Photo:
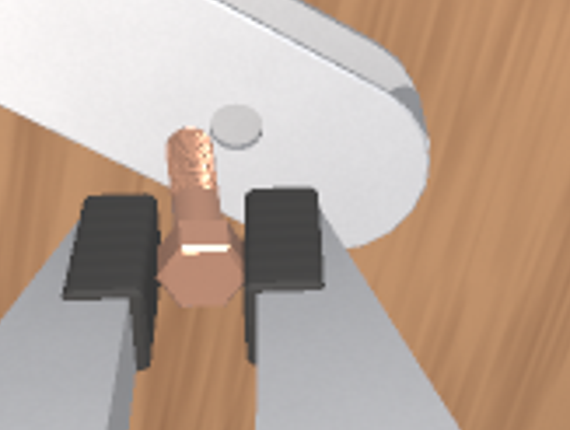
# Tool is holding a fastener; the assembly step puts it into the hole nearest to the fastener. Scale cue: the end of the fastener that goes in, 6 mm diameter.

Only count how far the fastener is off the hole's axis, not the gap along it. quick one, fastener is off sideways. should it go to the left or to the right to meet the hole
to the right

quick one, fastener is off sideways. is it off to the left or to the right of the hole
to the left

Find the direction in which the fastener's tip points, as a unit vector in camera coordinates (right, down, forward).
[-0.16, -0.60, 0.79]

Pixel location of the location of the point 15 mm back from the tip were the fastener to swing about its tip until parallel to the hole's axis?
[183, 208]

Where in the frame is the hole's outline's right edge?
[262, 129]

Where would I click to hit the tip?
[189, 144]

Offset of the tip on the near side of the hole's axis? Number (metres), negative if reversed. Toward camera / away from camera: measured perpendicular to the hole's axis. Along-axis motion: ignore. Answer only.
+0.001

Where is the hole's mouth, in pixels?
[236, 127]

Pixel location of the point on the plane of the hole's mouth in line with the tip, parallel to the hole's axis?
[191, 114]

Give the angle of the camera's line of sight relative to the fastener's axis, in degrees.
37

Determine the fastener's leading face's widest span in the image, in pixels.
46

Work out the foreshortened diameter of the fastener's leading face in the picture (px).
36

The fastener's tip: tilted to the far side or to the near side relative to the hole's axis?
near side

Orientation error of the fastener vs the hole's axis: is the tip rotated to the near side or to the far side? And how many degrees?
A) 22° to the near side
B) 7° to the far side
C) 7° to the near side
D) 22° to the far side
C

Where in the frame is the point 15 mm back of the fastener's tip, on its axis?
[197, 220]

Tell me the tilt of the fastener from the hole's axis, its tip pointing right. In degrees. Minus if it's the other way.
-7

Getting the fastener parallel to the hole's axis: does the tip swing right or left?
right
